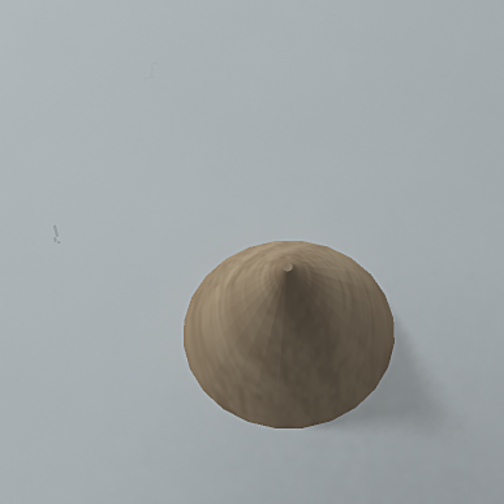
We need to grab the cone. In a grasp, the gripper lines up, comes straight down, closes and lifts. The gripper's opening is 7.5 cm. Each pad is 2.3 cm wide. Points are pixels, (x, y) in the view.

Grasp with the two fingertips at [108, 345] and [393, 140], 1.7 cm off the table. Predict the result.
It slips out of the fingers as they lift.
